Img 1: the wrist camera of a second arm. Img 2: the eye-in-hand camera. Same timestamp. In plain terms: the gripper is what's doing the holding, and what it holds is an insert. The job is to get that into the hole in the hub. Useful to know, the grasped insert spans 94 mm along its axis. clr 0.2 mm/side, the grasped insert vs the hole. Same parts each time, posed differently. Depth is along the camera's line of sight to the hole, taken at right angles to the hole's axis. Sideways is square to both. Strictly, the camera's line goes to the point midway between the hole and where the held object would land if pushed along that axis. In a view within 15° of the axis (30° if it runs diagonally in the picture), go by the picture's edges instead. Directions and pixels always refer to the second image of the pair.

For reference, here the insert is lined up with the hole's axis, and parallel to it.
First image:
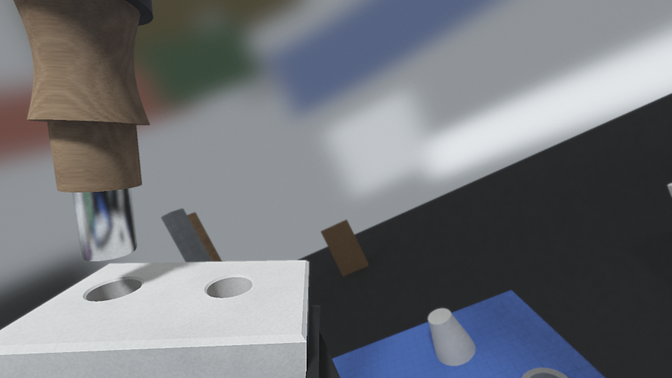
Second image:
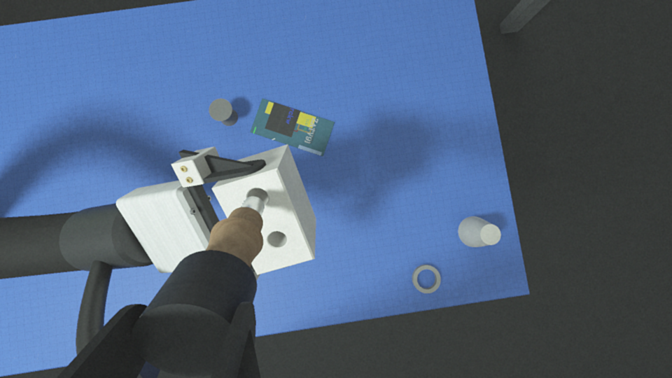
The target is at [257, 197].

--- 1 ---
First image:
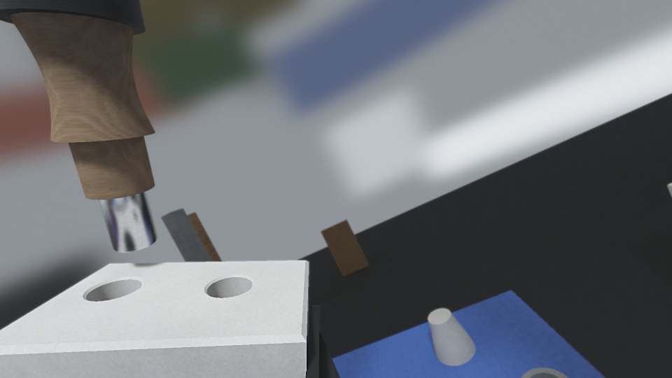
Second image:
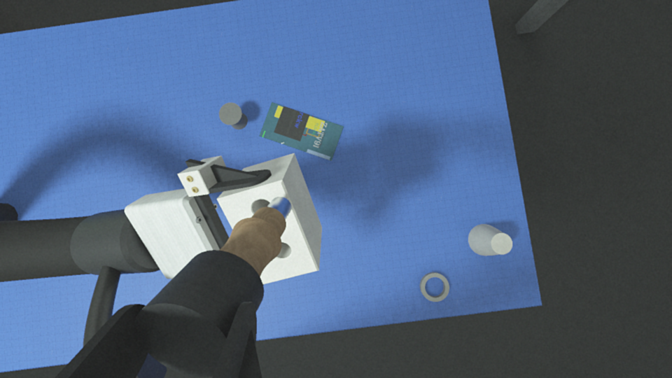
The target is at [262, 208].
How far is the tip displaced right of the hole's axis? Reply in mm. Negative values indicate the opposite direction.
10.1
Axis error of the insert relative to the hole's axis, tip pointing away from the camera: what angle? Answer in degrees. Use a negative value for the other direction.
-4
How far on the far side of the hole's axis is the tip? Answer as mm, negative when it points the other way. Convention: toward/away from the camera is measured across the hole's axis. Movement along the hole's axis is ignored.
-12.0
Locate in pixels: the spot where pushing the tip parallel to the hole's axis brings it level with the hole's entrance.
[283, 199]
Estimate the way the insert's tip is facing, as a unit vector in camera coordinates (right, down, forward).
[0.15, -0.39, 0.91]
